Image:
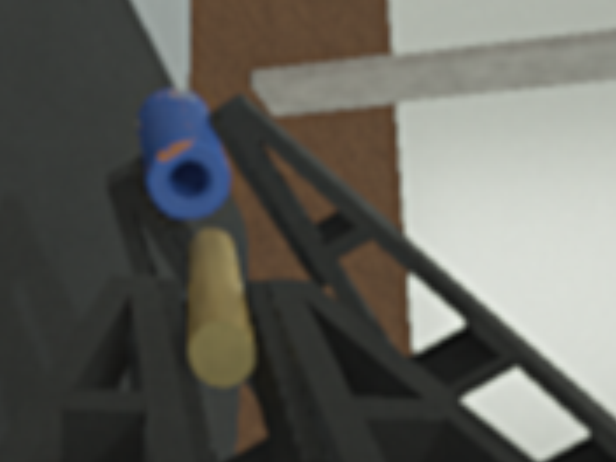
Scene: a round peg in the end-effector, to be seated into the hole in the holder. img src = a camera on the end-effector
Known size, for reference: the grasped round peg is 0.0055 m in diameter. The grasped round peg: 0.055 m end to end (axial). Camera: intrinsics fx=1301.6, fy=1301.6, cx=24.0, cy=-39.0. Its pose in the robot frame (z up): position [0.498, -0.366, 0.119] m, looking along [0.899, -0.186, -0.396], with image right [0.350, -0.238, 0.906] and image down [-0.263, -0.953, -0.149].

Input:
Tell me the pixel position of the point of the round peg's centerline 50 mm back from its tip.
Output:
(220, 339)
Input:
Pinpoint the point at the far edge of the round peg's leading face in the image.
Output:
(217, 271)
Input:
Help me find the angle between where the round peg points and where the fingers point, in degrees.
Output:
16°
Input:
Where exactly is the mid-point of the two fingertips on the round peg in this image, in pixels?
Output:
(209, 311)
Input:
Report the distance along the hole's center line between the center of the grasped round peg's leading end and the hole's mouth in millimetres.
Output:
29.1 mm
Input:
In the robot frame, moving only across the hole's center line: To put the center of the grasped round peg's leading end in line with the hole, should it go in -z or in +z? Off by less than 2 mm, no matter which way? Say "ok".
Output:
ok
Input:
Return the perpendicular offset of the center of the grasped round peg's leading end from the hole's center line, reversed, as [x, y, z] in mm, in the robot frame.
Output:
[-0.2, -1.8, -0.4]
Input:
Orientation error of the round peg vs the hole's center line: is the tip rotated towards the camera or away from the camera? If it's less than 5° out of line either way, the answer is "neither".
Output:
away
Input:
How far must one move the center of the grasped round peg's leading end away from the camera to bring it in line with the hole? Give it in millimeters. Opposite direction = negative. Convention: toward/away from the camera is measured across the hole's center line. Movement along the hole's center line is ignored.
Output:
+1.8
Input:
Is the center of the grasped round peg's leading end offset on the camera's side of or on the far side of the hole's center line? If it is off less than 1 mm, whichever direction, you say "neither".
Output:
camera's side
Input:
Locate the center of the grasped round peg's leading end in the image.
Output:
(211, 250)
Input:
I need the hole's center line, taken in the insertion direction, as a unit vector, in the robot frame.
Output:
[0.94, 0.00, -0.33]
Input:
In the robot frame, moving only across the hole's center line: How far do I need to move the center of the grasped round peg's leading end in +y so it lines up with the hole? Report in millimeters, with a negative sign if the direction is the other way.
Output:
-1.8
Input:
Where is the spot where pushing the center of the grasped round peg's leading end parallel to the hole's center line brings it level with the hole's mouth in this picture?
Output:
(189, 169)
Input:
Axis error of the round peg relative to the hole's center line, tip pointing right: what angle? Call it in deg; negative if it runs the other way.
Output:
+2
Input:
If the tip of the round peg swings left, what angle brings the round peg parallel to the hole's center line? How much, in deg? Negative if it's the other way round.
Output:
+2
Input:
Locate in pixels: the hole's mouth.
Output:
(189, 181)
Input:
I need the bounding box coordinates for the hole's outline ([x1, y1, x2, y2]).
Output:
[169, 162, 209, 200]
